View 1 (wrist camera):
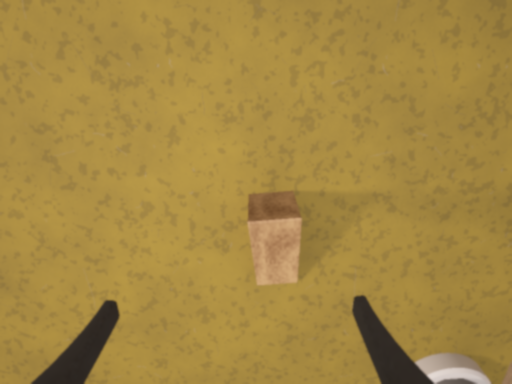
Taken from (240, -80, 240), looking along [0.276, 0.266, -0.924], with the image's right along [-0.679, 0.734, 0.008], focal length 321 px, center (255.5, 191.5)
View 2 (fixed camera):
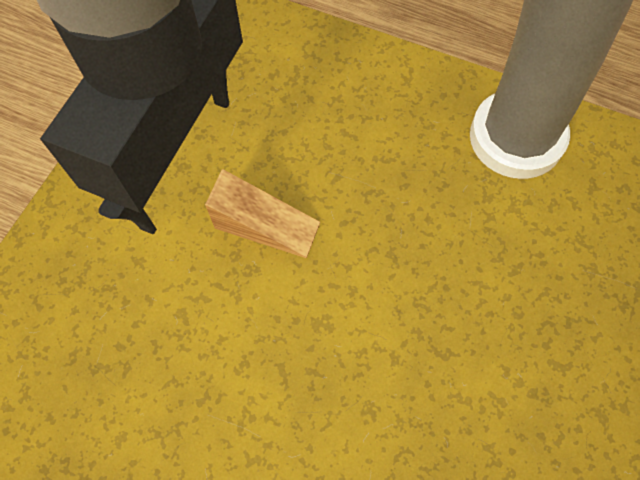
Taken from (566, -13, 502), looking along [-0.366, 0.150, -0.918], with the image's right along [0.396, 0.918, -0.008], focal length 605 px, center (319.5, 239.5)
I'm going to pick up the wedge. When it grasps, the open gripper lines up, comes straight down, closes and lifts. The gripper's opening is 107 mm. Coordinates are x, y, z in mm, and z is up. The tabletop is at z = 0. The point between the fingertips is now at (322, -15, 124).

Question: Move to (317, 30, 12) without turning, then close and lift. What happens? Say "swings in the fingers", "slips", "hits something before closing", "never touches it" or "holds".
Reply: holds

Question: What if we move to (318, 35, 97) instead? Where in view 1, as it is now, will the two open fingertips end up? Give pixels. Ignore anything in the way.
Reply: (216, 316) and (403, 313)

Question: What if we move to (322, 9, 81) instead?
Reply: (180, 277) and (358, 274)

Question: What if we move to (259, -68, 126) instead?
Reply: (89, 130) and (391, 125)

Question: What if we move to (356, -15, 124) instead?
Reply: (79, 349) and (299, 344)

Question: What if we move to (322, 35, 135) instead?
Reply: (200, 381) and (429, 376)

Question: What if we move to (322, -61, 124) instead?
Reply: (25, 250) and (281, 246)
